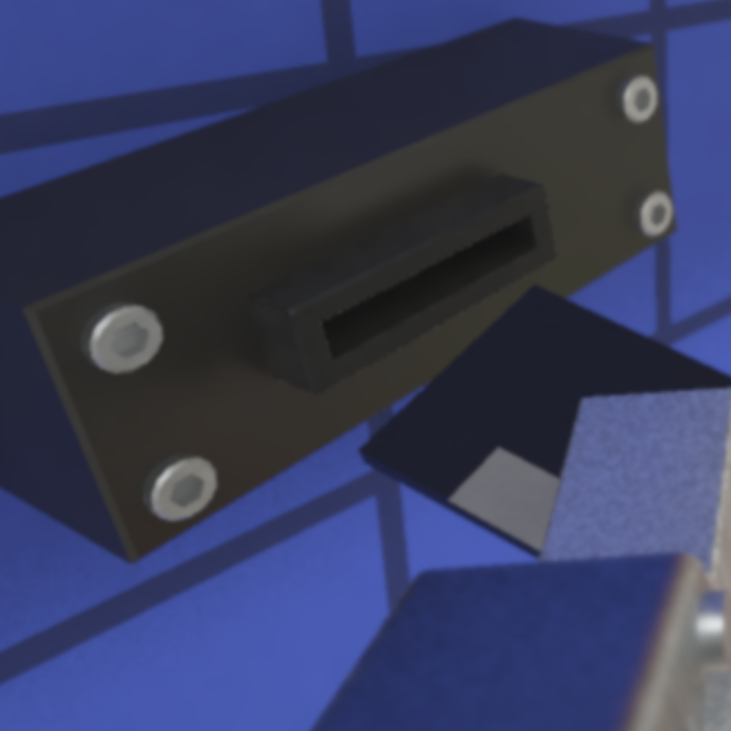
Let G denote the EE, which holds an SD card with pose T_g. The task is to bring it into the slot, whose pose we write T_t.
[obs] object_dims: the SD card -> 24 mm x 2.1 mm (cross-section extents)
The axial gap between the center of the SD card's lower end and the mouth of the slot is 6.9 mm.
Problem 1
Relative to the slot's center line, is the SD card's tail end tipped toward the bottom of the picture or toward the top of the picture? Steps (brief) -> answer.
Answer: Leading end at (453, 367)
10 mm back along its center line: (532, 407)
If it were straight, that would be at (525, 395)
The difference has a component of 10.1 px toward the bottom of the picture
At about 10.72 px/mm, that's 10.1 / 10.72 = 0.9 mm
Its tail end leans asin(0.9 / 10) = 5° that way, so its leading end points toward the top of the picture
=> down
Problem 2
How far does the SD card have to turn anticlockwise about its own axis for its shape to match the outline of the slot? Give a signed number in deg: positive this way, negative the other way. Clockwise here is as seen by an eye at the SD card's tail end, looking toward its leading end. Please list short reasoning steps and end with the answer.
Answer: Across its leading end, its midline runs from (359, 455) to (535, 289)
Matched to the slot, that would run from (353, 434) to (538, 310)
So it's rolled about 14° anticlockwise
=> -14
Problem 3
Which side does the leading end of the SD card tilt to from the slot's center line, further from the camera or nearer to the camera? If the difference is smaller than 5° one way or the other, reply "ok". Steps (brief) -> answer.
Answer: If it were straight, the SD card would be seen about 45° from end-on
It's seen about 55° from end-on
Its tail end leans 55 - 45 = 10° further from the camera, so its leading end points nearer to the camera
=> nearer
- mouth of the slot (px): (440, 282)
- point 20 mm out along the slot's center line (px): (583, 330)
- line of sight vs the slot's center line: 43°
